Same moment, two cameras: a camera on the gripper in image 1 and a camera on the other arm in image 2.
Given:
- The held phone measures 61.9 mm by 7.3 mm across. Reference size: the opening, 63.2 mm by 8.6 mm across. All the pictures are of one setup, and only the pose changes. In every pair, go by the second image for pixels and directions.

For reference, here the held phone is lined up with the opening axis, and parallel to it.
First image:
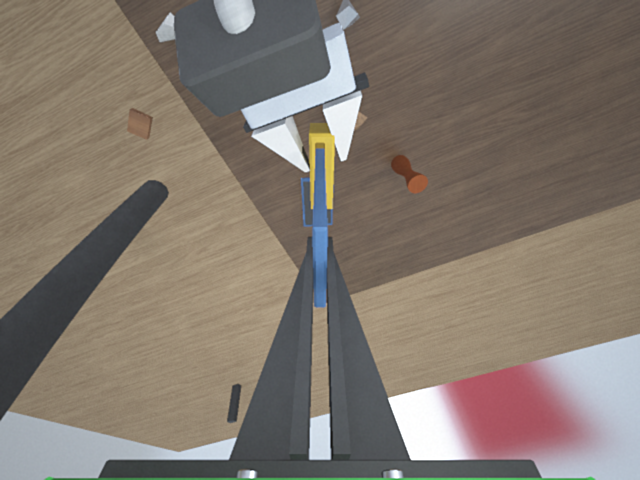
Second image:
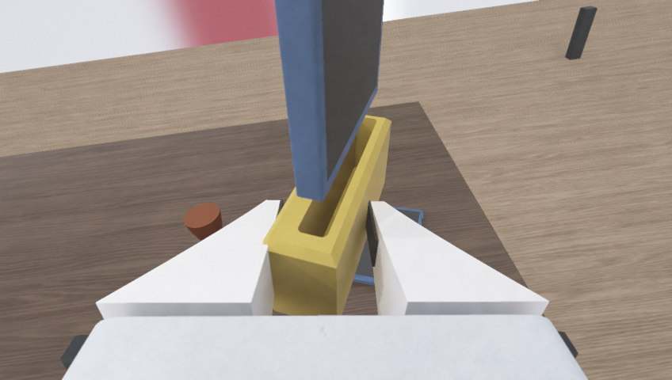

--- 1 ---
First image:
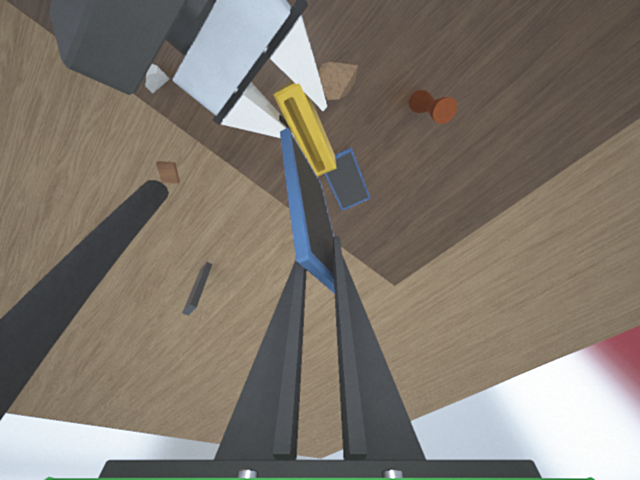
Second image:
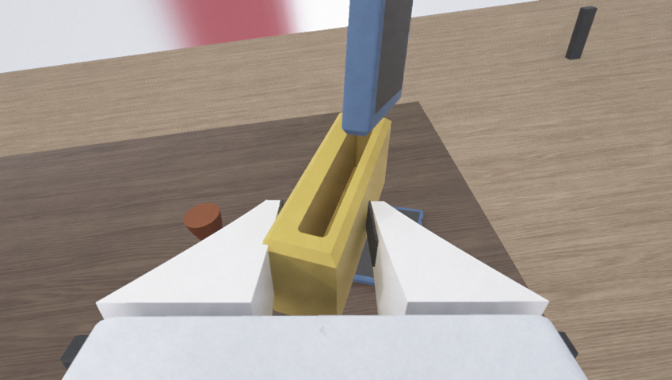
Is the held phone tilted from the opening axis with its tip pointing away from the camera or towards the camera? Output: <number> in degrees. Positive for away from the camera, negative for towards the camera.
-18.5

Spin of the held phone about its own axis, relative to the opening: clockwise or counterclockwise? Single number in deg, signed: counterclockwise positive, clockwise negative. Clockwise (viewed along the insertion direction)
0.4

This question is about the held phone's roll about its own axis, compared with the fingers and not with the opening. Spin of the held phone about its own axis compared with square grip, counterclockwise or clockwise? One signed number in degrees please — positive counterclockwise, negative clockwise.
23.3

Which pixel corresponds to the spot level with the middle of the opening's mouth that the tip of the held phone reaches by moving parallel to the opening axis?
(374, 151)

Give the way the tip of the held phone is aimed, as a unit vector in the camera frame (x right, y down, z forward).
[-0.05, 0.91, 0.40]
